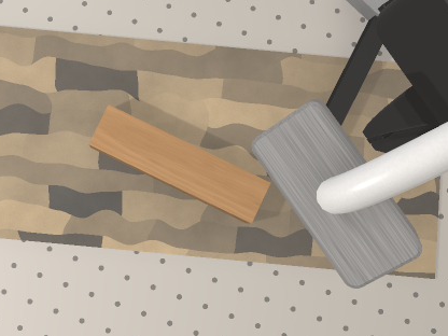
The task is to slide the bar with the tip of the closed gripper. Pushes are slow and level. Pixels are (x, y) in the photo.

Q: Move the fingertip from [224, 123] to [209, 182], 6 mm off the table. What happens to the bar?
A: It slides, and turns clockwise by about 25° (seen from above).
